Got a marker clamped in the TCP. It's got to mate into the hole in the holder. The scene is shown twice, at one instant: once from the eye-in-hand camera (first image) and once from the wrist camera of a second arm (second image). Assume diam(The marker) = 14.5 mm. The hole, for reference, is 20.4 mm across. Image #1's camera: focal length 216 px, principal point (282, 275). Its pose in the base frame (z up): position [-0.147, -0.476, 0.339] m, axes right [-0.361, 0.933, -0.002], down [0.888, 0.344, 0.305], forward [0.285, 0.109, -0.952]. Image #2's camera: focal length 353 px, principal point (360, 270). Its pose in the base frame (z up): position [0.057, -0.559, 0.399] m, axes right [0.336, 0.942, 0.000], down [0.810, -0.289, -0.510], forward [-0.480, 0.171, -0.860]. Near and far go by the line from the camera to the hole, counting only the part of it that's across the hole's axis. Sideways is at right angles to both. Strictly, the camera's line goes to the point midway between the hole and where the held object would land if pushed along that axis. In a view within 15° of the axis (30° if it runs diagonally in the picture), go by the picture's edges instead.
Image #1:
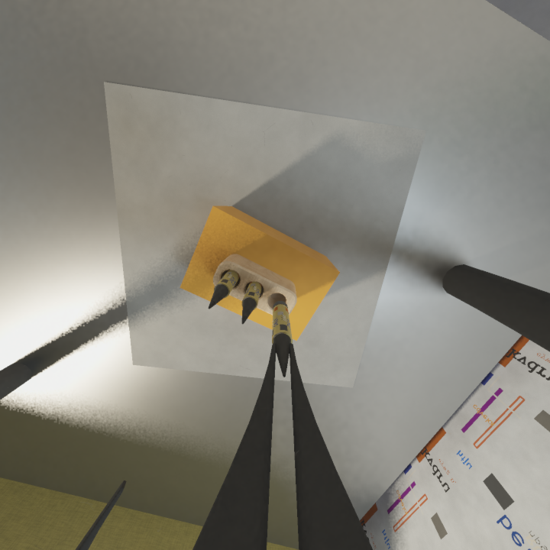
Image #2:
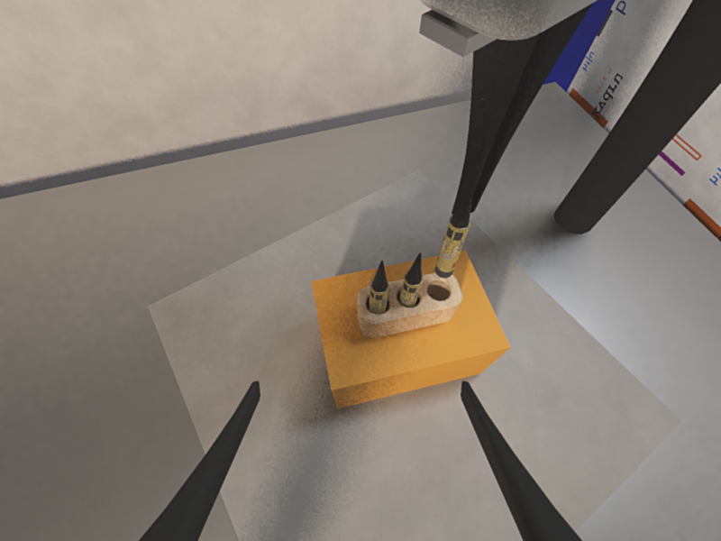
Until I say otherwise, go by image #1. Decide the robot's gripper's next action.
Swing the marker's back end 3° away from the camera, pivoting on its leading end. Shift the marker 3.6 mm left and 4.4 mm away from the camera. Then guide it straight in.
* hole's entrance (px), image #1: (277, 302)
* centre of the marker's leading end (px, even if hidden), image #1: (280, 307)
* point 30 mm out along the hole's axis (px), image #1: (276, 315)
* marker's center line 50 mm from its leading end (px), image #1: (281, 333)
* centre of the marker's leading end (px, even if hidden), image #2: (443, 271)
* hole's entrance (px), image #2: (439, 289)
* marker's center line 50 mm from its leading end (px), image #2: (456, 231)
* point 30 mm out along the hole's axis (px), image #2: (446, 272)
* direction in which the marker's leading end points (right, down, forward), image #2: [0.01, 0.56, 0.83]
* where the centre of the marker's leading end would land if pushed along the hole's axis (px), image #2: (438, 284)
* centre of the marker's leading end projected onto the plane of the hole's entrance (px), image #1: (280, 298)
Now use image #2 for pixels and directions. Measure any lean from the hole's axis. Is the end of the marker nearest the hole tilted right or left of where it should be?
right
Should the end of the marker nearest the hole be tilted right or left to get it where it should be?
left
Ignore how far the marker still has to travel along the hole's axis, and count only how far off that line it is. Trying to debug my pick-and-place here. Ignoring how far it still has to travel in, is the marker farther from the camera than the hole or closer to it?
Farther
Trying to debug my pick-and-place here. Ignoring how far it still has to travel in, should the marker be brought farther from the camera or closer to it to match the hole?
Closer
